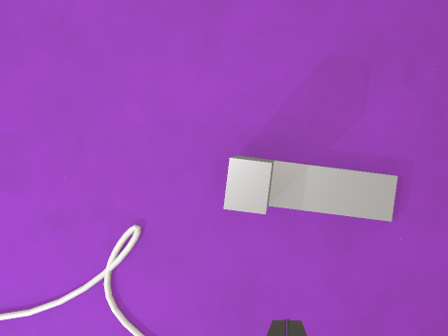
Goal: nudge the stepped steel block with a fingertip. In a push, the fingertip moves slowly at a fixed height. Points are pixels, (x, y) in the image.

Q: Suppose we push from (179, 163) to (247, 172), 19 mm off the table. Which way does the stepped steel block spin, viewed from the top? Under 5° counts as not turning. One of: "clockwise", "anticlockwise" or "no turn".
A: no turn
